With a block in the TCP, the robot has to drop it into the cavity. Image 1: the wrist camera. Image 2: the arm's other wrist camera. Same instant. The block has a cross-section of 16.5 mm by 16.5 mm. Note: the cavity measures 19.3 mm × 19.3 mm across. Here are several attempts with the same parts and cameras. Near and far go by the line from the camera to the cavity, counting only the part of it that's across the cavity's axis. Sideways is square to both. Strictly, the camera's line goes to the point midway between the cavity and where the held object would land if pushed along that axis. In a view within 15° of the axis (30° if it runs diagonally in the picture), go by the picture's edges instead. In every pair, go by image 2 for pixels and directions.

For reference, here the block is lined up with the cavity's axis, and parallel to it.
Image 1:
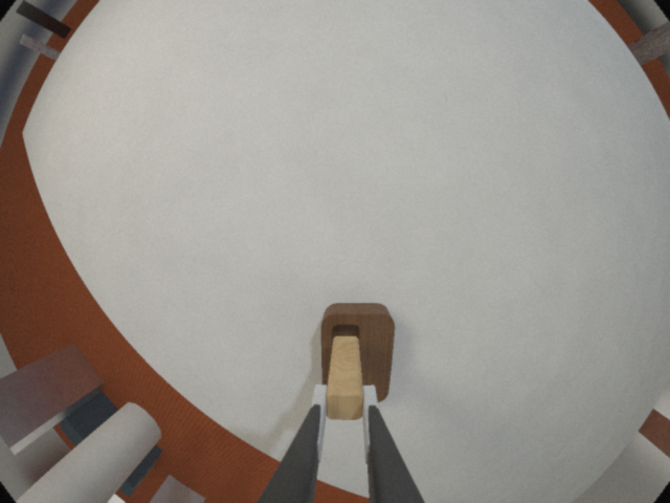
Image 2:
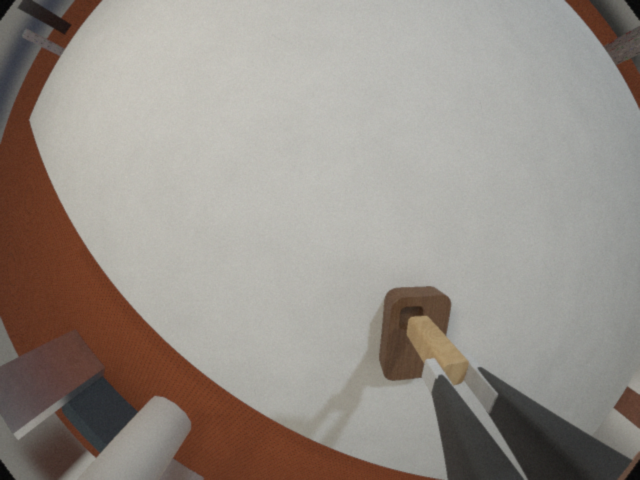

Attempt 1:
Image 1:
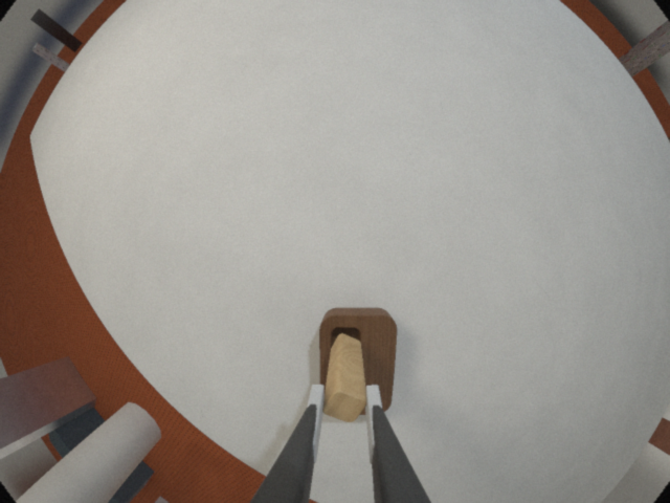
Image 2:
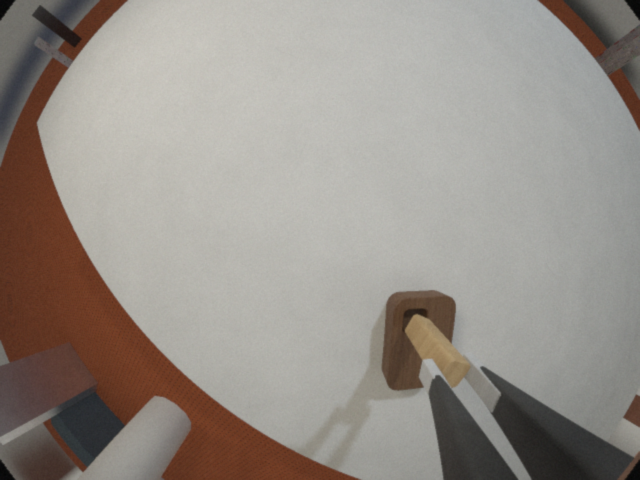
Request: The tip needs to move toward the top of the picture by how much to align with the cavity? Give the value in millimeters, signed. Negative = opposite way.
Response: 2

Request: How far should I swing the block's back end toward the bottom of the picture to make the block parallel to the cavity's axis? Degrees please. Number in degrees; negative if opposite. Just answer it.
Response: -6

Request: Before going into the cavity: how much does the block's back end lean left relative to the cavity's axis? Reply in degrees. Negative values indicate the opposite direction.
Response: 0

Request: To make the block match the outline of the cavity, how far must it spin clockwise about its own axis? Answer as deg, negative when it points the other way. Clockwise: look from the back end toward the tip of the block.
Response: -25
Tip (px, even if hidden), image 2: (417,326)
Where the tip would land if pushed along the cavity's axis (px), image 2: (415,324)
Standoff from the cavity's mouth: 5 mm

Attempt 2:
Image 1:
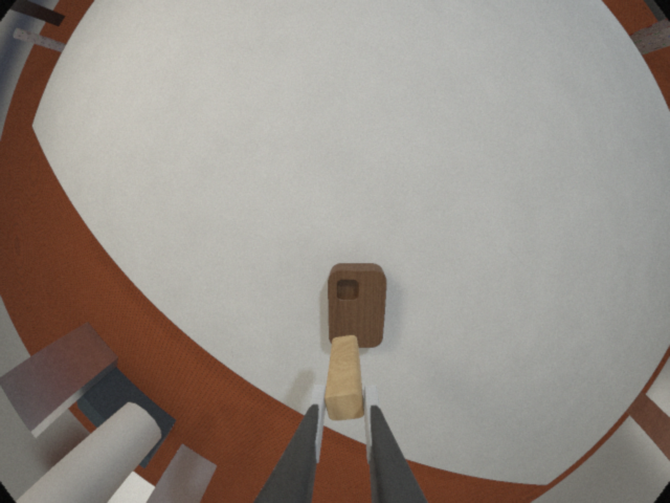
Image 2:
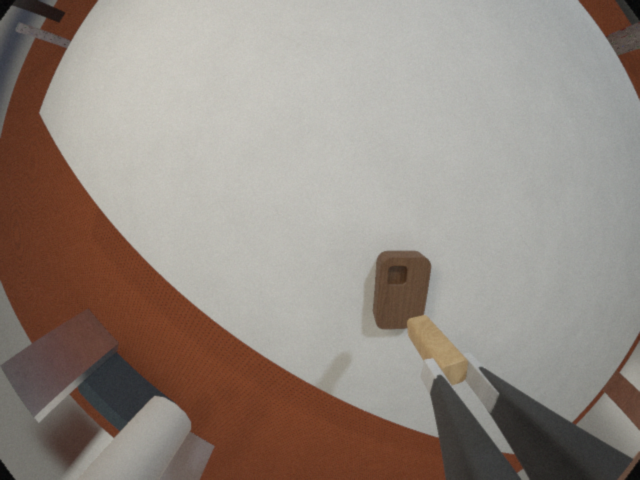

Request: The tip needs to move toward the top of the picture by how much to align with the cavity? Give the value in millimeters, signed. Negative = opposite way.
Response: 13

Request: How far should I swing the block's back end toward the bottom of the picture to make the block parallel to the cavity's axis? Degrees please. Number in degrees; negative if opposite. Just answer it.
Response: 7

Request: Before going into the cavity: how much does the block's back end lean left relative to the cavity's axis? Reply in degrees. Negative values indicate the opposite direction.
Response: -1

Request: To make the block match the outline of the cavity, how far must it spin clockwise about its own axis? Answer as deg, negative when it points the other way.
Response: 10
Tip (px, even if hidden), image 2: (417,326)
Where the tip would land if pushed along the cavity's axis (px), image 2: (396,288)
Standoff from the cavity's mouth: 71 mm

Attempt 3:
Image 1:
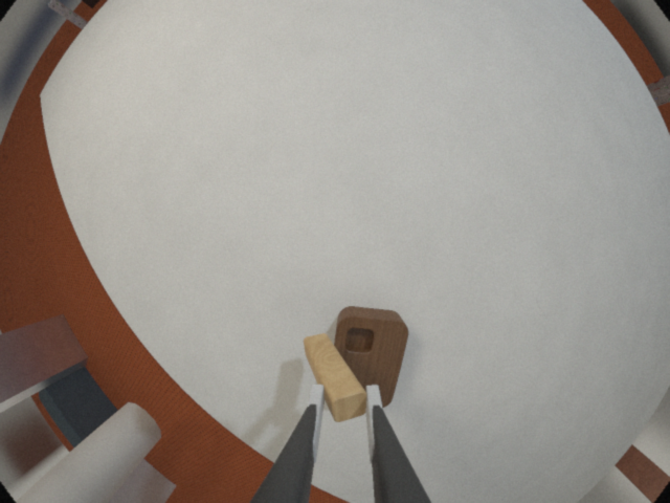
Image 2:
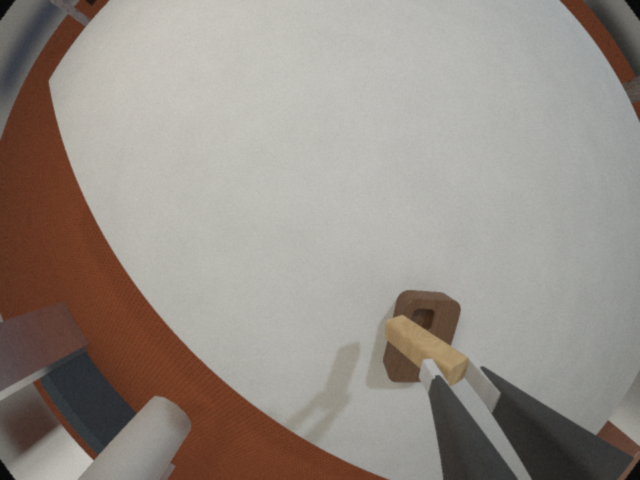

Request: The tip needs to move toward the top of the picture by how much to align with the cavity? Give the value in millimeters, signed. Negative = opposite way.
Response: -5

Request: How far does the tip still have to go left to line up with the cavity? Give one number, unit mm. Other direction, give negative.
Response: -29

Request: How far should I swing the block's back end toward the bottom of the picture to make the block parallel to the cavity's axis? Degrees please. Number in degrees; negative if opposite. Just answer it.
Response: -4

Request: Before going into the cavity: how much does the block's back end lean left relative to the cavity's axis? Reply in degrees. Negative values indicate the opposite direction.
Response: -20

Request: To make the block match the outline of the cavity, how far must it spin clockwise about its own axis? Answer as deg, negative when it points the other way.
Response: 13
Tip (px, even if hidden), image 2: (394,327)
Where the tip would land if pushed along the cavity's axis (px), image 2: (388,317)
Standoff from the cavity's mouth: 19 mm

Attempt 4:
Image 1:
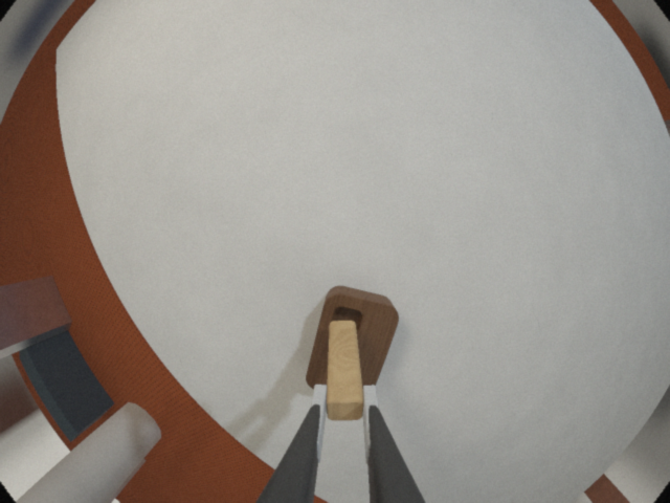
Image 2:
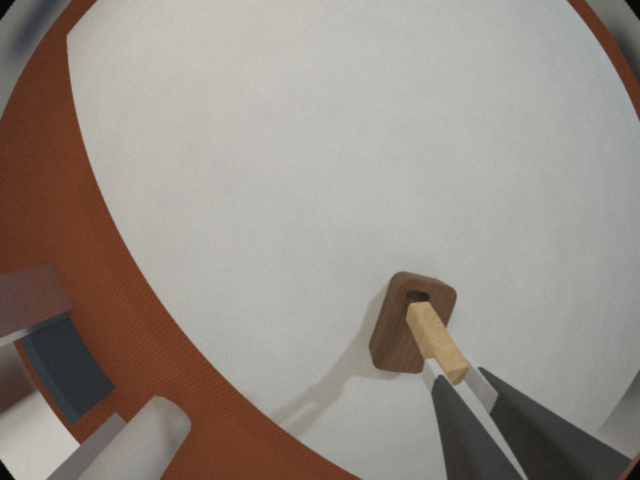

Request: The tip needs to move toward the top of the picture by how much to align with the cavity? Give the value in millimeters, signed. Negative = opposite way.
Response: 2

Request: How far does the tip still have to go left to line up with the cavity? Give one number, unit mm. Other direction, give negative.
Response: -3

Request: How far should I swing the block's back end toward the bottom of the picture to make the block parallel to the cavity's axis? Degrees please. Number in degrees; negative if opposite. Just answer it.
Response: -14

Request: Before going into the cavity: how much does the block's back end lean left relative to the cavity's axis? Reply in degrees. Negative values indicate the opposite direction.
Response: -2

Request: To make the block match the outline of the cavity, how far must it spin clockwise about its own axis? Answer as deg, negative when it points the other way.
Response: 14
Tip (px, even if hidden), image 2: (417,311)
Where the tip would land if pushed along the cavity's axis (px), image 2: (412,306)
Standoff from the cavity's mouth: 11 mm
